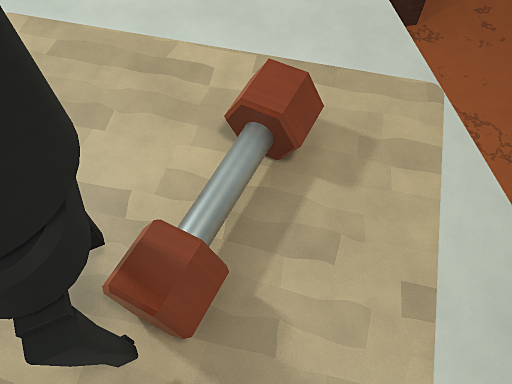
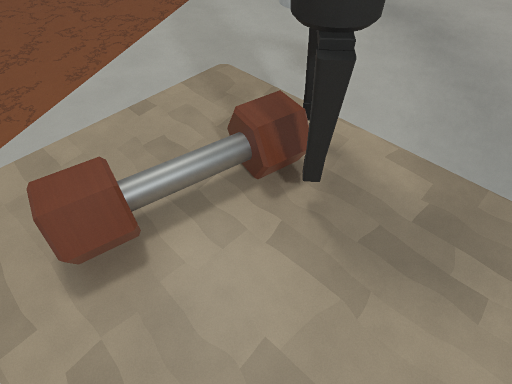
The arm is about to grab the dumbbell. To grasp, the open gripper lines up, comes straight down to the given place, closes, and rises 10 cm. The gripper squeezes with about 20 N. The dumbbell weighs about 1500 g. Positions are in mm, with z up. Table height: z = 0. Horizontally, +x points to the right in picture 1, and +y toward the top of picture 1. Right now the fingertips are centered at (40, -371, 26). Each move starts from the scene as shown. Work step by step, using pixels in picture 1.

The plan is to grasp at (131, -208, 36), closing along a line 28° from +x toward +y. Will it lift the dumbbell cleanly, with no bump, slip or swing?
Open fingertips: (220, 96) and (294, 67)
Their height above the table: 36 mm
Way in: clear.
The fingers overlap it by 19 mm from their tips.
They meet a corner or a slope.
That's too steep for friction to hold.
Answer: No

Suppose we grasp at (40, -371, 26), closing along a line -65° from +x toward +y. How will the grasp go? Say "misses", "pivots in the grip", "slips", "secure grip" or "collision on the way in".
Open fingertips: (95, 248) and (122, 345)
Their height above the table: 26 mm
Way in: clear.
The fingers overlap it by 26 mm from their tips.
They meet a corner or a slope.
That's too steep for friction to hold.
Answer: slips
